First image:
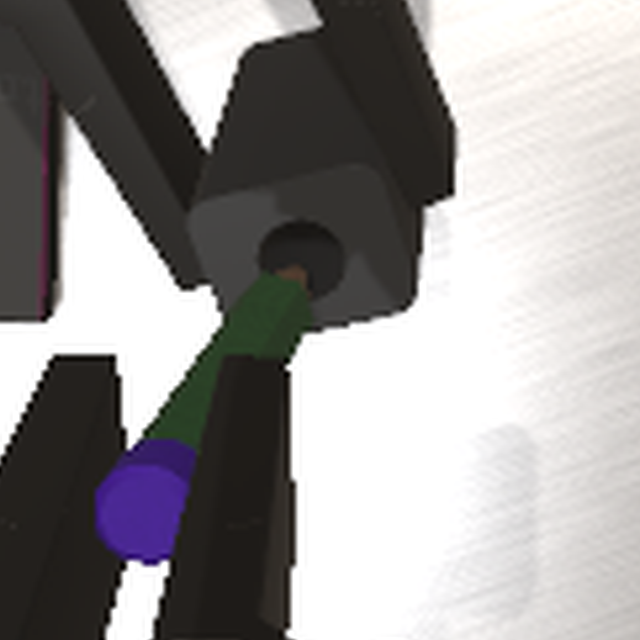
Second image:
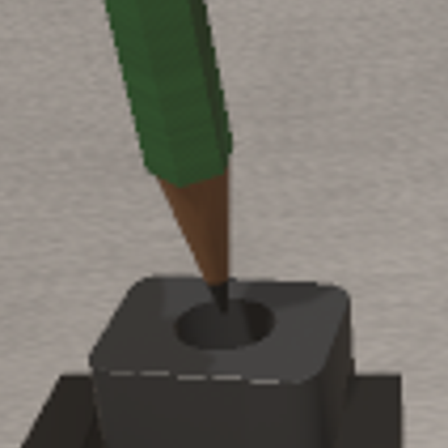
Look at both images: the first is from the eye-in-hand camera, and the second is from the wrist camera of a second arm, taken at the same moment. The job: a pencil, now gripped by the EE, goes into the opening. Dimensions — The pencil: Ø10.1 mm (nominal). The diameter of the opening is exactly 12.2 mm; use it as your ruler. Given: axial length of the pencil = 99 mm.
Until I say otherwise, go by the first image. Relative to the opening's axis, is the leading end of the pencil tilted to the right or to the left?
right

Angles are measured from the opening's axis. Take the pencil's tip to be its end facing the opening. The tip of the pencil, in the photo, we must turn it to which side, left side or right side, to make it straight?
left

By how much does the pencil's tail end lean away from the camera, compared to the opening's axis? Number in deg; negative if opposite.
-12

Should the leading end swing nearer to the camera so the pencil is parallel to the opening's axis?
yes

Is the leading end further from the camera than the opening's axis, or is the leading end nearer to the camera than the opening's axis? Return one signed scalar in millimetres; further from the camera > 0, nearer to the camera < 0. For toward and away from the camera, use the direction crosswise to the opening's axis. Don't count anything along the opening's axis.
0.3
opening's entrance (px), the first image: (302, 261)
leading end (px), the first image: (302, 268)
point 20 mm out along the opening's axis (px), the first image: (287, 329)
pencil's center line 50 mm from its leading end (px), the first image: (237, 371)
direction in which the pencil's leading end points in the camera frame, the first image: [0.04, -0.35, 0.94]
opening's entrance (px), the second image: (225, 324)
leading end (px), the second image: (224, 311)
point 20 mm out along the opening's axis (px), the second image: (207, 168)
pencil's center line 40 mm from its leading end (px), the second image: (159, 18)
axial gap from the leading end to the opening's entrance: 1.5 mm
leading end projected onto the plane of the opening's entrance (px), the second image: (225, 322)
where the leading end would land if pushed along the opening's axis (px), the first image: (303, 263)

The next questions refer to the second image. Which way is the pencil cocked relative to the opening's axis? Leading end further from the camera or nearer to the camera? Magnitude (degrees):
further, 12°

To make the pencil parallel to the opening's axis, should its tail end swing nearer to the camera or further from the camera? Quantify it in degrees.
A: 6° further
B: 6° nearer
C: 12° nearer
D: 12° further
D
